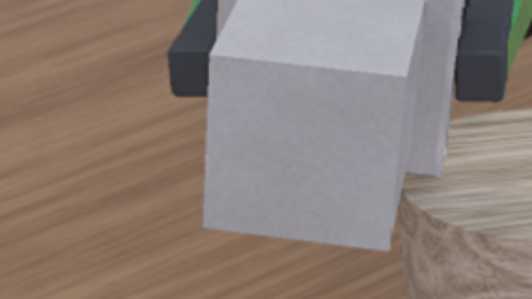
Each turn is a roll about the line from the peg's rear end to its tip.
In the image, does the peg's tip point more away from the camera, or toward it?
Toward
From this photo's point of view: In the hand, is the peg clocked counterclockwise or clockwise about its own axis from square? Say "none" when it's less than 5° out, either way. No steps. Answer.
Clockwise
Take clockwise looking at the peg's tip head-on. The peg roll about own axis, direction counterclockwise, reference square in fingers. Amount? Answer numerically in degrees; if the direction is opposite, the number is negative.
-7
